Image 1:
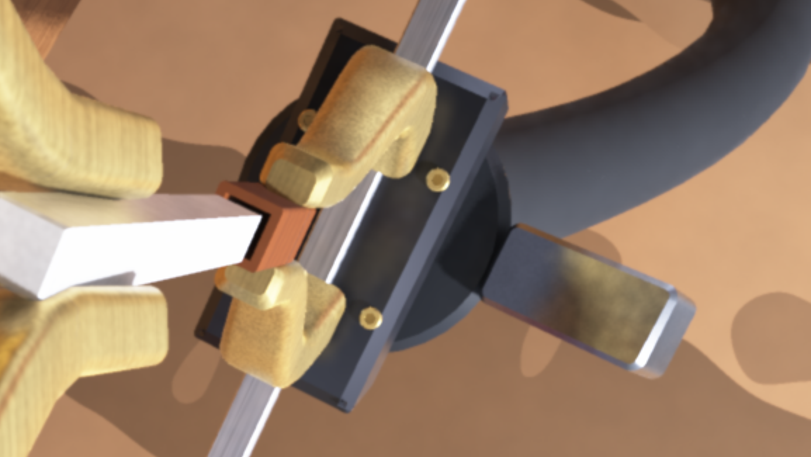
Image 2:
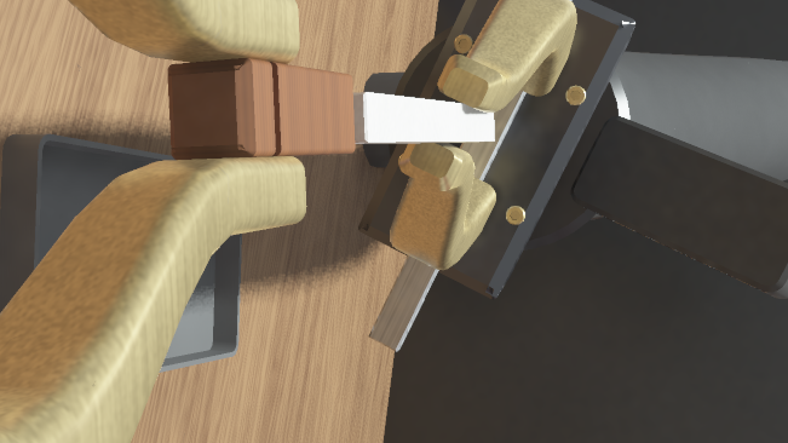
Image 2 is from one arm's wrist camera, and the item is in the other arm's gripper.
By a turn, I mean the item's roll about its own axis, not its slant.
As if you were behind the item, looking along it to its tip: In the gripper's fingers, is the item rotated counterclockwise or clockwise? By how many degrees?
27.7 deg clockwise
